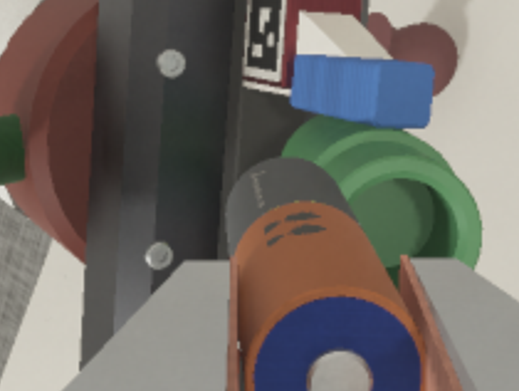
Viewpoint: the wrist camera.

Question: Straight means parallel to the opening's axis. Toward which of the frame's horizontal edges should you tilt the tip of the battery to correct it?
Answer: Toward the bottom edge

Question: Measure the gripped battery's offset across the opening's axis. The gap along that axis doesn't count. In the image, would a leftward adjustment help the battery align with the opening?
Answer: No

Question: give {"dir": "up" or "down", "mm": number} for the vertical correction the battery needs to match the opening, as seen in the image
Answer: {"dir": "down", "mm": 4.5}

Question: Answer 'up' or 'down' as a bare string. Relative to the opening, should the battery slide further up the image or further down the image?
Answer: down
